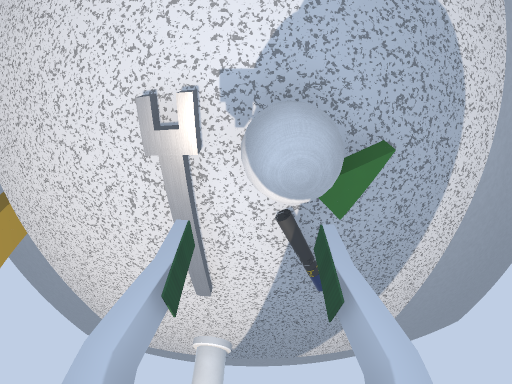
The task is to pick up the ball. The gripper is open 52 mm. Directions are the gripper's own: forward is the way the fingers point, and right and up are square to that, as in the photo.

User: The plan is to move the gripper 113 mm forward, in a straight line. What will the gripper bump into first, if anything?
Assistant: The ball

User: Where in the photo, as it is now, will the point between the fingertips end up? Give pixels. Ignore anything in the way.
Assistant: (257, 140)

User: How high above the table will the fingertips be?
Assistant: -10 mm

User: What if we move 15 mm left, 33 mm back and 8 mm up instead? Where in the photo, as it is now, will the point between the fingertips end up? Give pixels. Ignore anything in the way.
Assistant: (199, 292)

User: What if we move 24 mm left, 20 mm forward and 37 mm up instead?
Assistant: (197, 131)

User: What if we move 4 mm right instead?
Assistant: (264, 236)

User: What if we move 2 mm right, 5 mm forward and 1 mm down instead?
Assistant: (259, 231)

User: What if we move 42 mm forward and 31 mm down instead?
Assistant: (255, 225)

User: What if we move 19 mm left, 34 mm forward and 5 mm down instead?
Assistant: (221, 198)

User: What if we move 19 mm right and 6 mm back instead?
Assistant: (303, 247)

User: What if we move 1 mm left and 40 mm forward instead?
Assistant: (255, 185)
